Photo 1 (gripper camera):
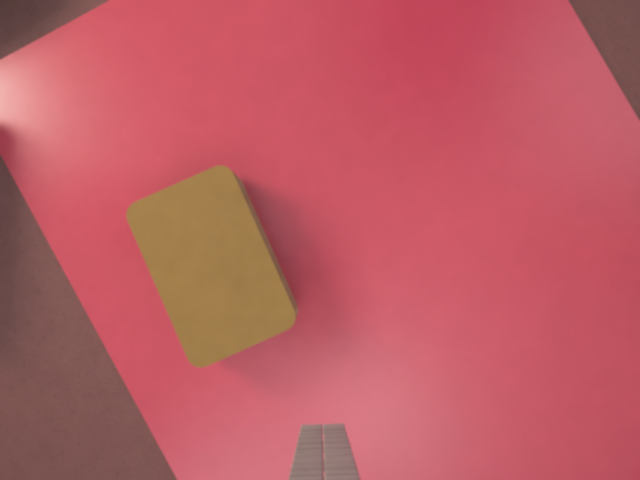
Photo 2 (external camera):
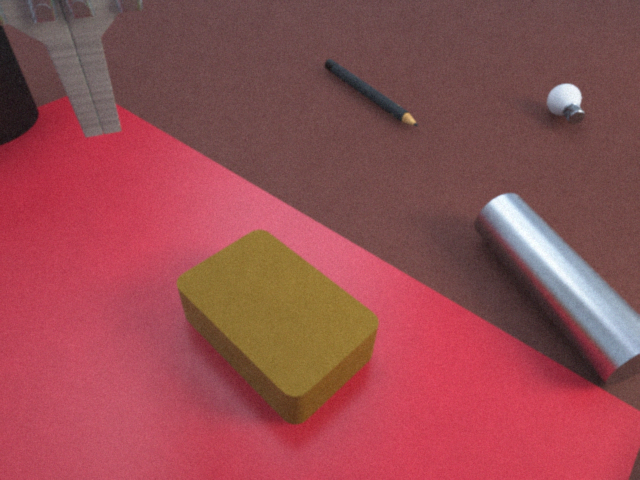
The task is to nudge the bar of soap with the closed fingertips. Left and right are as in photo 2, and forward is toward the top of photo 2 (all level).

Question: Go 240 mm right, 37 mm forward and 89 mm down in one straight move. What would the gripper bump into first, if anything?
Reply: The steel rod
